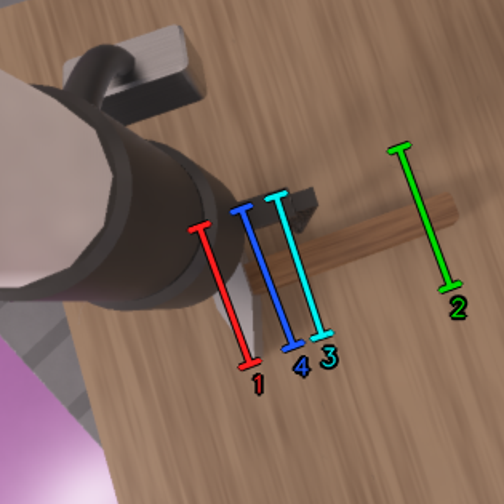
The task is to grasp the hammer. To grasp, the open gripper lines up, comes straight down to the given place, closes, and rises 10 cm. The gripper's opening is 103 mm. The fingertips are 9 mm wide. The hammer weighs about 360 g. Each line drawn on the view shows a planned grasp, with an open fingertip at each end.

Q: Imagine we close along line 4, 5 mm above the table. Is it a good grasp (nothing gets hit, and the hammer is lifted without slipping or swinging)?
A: Yes
